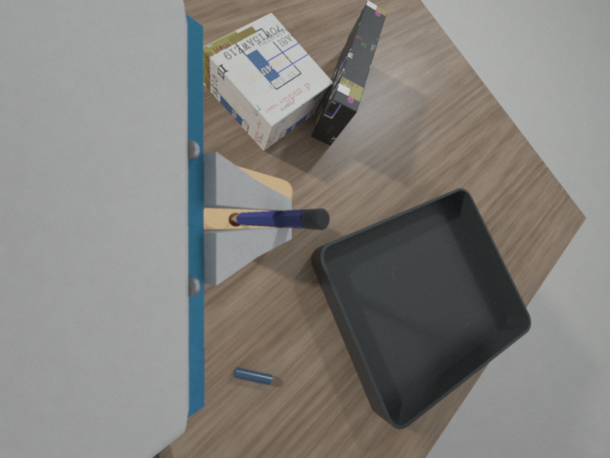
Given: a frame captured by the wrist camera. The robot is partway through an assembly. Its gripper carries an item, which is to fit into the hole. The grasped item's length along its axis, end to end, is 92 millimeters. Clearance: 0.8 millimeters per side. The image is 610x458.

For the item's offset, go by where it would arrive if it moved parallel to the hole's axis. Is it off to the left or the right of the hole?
left
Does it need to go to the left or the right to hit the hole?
right
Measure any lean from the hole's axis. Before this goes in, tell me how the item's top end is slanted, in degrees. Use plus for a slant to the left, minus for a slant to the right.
-17.9°
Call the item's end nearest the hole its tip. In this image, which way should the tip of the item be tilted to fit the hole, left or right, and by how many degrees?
Right, 17.9 degrees
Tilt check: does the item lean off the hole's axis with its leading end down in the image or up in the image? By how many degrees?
up, 12.0°
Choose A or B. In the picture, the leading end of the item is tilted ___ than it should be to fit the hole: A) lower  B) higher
B
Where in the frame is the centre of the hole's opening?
(235, 219)
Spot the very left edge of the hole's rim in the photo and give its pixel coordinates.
(228, 219)
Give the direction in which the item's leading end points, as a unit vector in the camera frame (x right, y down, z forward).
[-0.56, -0.02, 0.83]
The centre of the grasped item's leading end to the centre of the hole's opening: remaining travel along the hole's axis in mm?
Unclear from nearly end-on: probably 0 to 15 mm. A look from the side would settle it.
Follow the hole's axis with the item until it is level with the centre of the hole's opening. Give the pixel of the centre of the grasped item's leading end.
(231, 219)
